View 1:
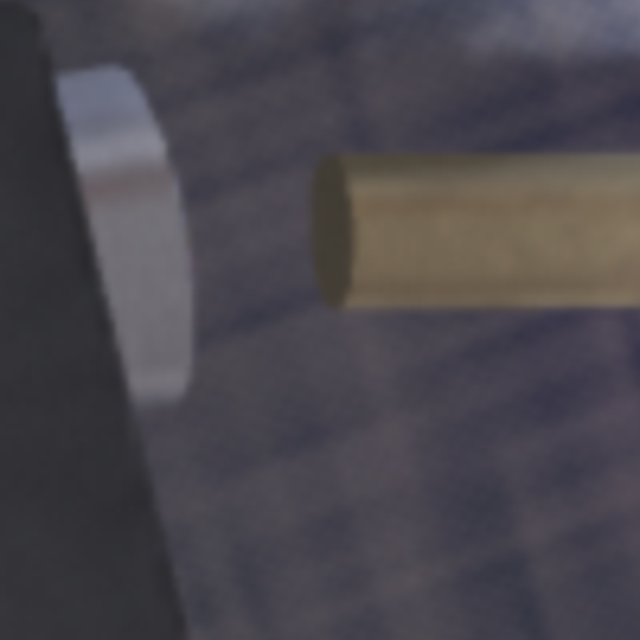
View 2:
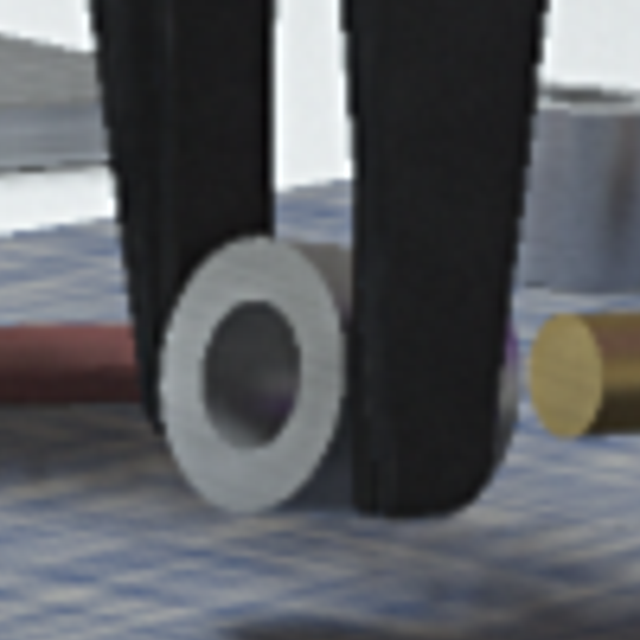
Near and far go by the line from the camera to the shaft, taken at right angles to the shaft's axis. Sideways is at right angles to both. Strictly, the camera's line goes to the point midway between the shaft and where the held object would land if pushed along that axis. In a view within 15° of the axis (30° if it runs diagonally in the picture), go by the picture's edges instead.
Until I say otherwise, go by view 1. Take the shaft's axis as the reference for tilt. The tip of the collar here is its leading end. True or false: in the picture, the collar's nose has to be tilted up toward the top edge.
False
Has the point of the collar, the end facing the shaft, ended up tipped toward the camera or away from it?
Away from it
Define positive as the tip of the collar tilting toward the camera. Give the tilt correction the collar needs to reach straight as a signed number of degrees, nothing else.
2
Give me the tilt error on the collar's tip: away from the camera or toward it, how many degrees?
Away from the camera, 2°
